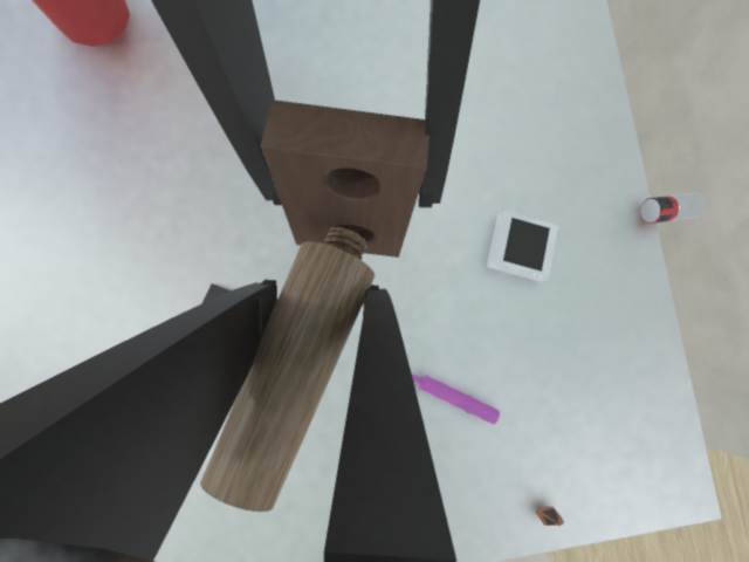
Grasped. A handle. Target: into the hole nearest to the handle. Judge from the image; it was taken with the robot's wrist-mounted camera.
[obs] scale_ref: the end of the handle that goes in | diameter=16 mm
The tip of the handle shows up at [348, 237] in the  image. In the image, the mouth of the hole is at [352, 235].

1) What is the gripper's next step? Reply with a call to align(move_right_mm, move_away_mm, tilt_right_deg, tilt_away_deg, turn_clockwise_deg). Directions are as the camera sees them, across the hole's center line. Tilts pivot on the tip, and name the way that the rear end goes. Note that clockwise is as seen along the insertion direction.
align(1.6, 4.3, 14, -1, 0)
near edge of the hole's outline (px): [354, 226]
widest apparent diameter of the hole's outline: 42 px
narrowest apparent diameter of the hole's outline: 18 px
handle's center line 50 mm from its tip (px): [294, 363]
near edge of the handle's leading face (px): [349, 229]
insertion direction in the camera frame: [0.11, -0.94, 0.31]
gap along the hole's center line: 0.31 cm
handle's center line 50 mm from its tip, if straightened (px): [328, 372]
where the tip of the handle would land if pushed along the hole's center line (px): [349, 230]
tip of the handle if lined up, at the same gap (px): [351, 242]
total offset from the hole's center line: 0.46 cm
